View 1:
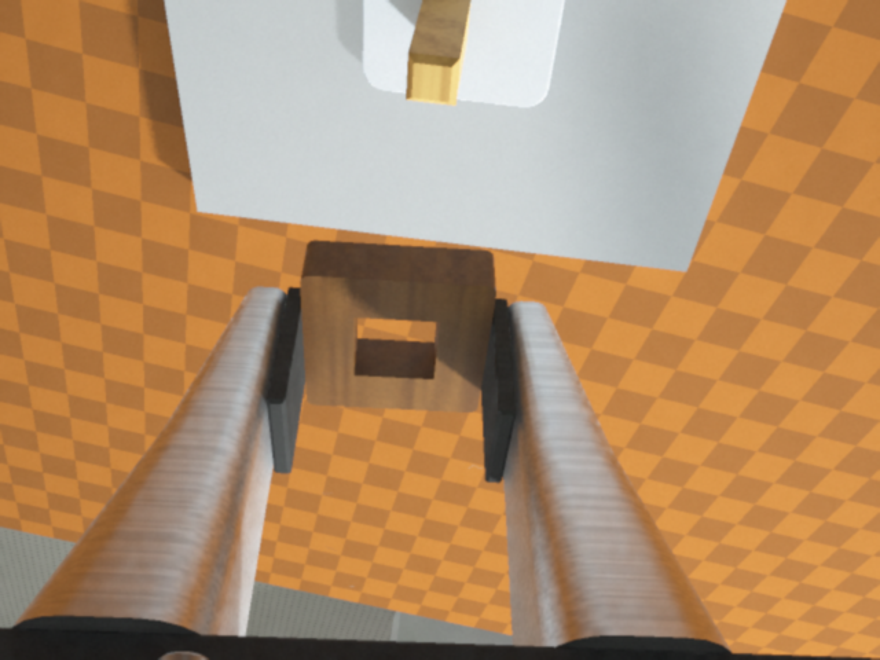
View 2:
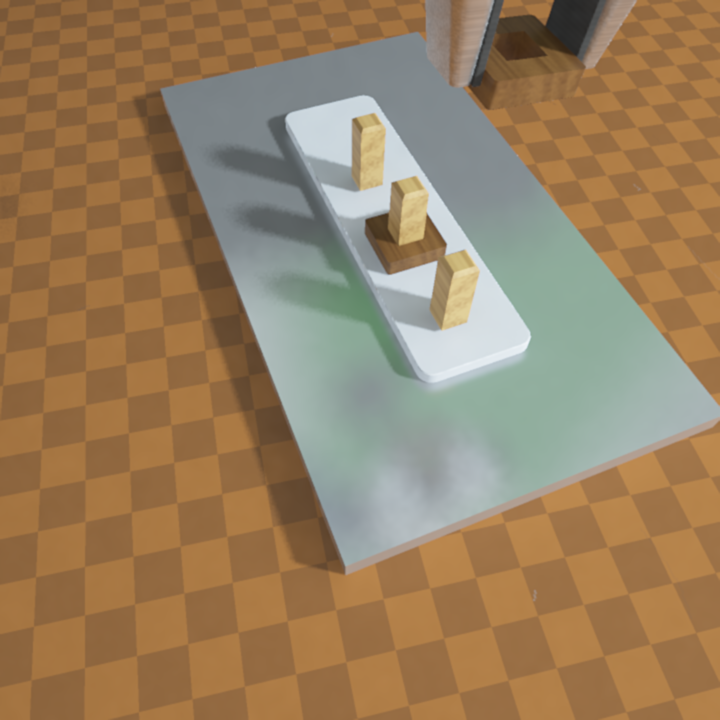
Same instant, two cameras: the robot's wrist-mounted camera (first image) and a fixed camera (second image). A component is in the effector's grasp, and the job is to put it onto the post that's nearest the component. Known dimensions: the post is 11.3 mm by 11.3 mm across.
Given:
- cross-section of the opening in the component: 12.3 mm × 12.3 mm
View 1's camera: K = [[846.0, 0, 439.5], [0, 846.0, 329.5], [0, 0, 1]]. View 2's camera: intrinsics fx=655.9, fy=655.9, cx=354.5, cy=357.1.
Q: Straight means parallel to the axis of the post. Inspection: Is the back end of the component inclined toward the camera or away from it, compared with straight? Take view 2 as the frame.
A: The back end is inclined 3.5° away from the camera.
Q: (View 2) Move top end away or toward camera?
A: toward
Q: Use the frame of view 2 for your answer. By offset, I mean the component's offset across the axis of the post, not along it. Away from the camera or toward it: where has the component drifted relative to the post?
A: Away from it
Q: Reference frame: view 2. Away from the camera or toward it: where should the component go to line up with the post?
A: Toward it
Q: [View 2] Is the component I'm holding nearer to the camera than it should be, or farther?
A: It's farther than it should be.
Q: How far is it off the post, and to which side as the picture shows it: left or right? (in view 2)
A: 2 mm to the right
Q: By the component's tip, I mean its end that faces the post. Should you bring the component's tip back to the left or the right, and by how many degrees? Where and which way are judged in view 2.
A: The right, 4.6°
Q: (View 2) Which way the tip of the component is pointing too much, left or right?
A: It points too much to the left.
